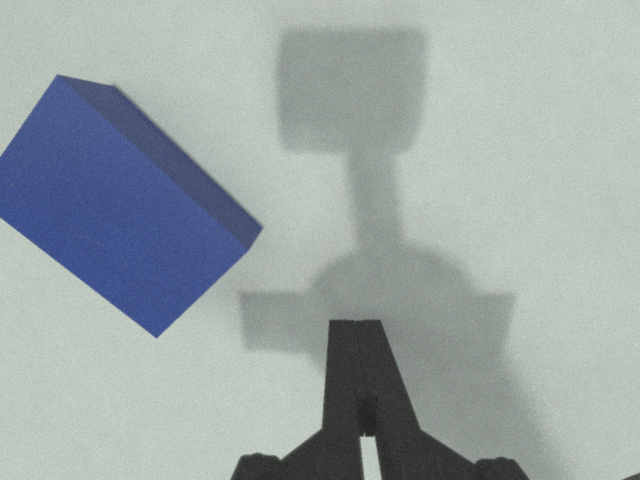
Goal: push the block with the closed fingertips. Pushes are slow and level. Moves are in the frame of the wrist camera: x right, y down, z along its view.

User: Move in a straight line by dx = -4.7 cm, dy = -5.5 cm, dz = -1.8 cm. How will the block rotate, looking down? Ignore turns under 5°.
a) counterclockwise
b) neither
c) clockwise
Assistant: a
